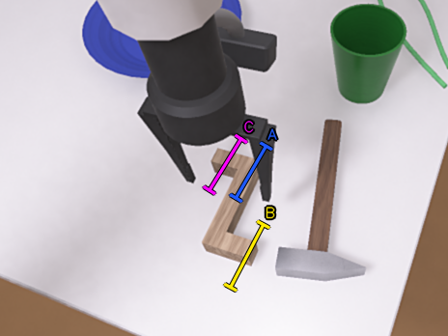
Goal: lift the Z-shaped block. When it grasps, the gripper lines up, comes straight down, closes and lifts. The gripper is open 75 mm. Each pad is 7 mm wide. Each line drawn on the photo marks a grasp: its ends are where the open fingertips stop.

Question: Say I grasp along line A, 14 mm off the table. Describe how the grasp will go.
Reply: A finger hits the Z-shaped block on the way in.
